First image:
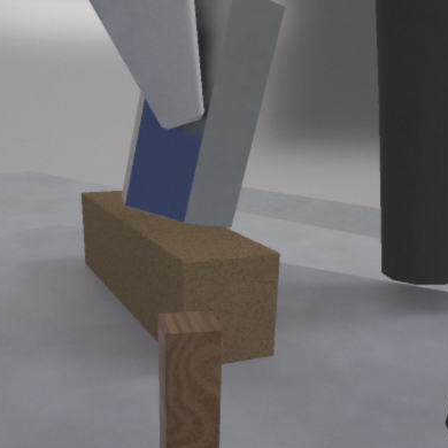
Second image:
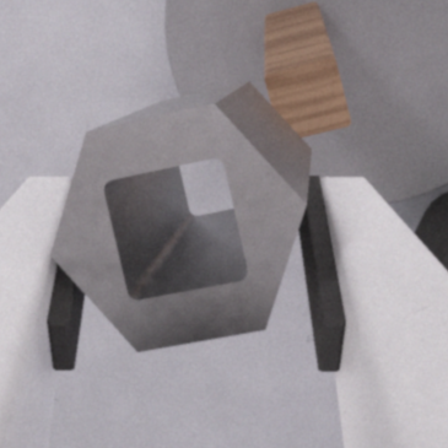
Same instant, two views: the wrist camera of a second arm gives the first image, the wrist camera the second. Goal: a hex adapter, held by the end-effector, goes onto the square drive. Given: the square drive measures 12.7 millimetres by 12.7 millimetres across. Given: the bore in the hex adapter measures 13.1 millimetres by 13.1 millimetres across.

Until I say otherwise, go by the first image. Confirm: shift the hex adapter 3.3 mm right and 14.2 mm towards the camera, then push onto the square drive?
No. Swing the hex adapter's rear end 12° left and 3° towards the camera, pivoting on its leading end. Then make that move, and slide it straight on.

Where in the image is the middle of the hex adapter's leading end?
(174, 212)

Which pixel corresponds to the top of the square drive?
(189, 321)

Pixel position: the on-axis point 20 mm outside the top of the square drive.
(190, 232)

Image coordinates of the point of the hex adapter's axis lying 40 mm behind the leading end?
(215, 22)

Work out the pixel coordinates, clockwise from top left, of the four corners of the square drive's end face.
(157, 313), (211, 310), (223, 330), (165, 334)

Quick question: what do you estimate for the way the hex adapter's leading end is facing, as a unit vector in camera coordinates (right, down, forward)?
[-0.22, 0.92, 0.33]

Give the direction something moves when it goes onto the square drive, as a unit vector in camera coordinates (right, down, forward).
[-0.01, 0.92, 0.39]

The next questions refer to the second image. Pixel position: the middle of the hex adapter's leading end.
(222, 167)

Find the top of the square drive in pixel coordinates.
(307, 100)

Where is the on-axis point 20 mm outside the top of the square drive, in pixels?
(313, 136)

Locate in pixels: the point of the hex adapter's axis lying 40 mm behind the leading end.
(182, 220)

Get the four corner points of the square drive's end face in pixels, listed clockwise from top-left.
(263, 75), (335, 56), (352, 125), (281, 142)

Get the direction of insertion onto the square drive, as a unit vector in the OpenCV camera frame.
[0.08, -0.28, 0.96]

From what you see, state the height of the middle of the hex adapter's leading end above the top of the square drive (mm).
21.5 mm

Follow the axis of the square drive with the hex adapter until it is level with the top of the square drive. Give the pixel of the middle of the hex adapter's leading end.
(228, 125)

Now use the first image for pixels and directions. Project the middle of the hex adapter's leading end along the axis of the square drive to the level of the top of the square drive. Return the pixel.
(175, 301)

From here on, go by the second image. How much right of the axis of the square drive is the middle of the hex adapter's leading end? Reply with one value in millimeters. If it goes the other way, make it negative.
-14.0

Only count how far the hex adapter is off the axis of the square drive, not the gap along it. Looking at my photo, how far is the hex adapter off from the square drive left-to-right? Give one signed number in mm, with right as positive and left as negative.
-14.0 mm
